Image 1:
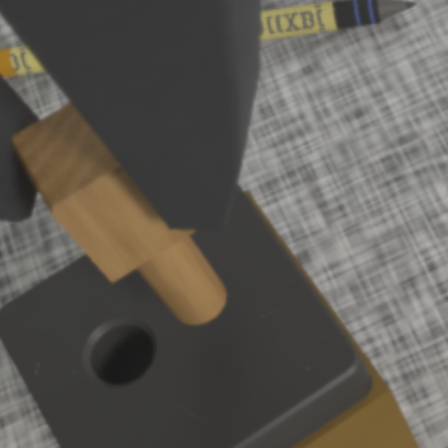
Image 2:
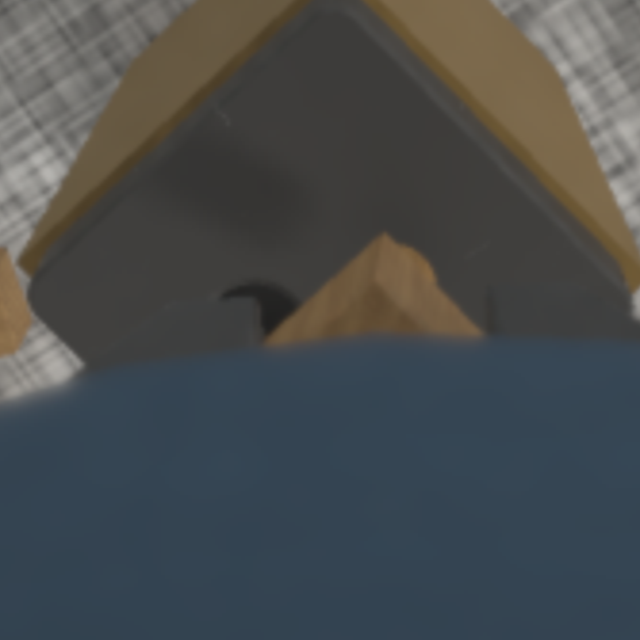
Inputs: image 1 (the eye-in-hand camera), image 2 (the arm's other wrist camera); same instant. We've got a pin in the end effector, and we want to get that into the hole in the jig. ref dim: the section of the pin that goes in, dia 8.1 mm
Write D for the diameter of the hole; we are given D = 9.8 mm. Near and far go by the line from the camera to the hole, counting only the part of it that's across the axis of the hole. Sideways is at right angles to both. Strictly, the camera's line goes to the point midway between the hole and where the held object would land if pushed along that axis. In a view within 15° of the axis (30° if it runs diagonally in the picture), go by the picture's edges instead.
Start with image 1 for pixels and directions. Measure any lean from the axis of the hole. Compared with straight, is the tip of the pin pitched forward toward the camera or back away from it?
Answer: The tip is pitched forward toward the camera.
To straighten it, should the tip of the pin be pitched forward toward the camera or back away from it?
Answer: The tip should be pitched back away from the camera.
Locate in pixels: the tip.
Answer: (199, 299)
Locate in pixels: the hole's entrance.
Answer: (119, 352)
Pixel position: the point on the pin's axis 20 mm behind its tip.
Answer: (137, 218)
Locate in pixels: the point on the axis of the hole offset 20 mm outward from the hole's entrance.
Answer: (52, 292)
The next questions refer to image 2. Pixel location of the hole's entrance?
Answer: (253, 335)
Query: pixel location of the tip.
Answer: (391, 286)
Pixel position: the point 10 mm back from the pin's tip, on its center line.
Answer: (386, 313)
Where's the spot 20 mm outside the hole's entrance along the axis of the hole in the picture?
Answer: (240, 412)
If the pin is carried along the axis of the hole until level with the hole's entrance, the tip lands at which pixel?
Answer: (390, 266)
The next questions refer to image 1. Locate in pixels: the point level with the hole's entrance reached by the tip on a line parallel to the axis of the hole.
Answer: (213, 317)
